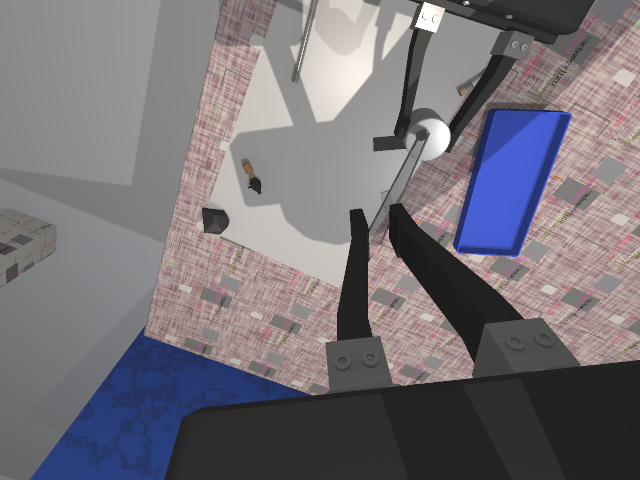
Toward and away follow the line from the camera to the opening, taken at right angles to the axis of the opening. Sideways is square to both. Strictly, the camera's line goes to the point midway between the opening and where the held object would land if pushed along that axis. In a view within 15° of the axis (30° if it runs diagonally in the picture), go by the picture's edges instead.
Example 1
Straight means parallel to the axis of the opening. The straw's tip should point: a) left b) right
a

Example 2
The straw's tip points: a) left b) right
b

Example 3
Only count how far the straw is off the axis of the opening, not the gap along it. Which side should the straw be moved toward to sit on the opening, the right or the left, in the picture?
left

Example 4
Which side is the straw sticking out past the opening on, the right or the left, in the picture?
right

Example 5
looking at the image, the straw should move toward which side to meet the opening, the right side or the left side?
the left side
